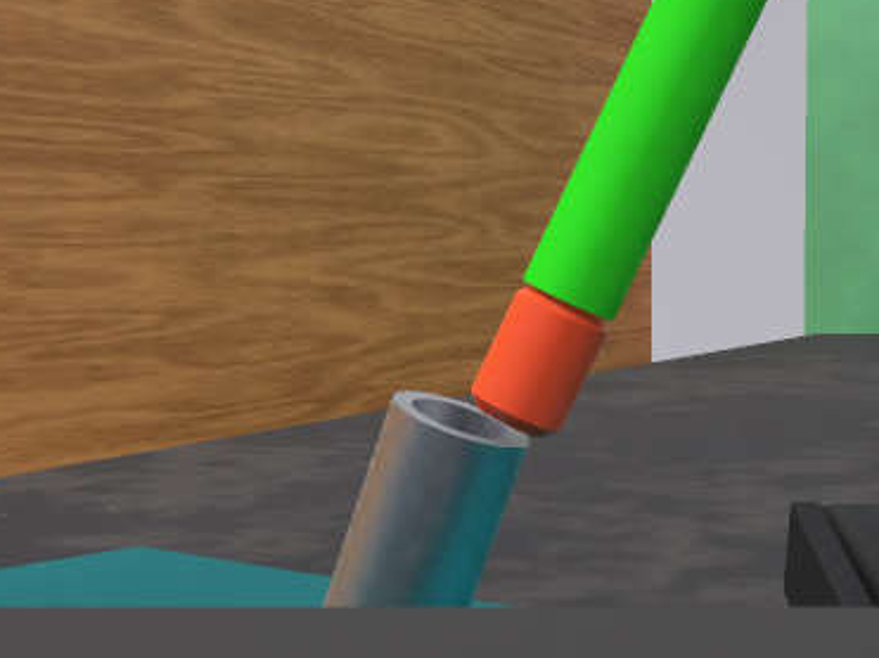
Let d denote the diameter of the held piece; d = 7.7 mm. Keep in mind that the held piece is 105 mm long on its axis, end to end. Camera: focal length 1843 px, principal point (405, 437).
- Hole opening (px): (461, 418)
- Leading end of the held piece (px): (510, 422)
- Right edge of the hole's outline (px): (510, 435)
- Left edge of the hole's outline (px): (412, 401)
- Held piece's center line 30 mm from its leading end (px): (679, 64)
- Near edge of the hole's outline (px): (456, 430)
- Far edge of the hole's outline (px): (465, 407)
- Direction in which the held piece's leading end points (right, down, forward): [-0.42, 0.90, 0.16]
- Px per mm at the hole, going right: 12.6
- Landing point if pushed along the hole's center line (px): (503, 440)
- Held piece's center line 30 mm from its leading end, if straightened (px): (642, 48)
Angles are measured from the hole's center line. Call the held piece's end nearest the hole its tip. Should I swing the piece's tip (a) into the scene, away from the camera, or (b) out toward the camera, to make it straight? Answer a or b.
a
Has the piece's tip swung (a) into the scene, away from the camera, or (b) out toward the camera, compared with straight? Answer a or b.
b
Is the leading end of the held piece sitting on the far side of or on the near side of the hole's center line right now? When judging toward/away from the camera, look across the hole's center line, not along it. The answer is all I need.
Near side
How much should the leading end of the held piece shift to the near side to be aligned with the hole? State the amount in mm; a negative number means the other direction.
-2
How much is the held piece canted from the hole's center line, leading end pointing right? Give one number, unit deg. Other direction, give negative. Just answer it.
-6
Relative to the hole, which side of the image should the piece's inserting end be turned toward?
Right
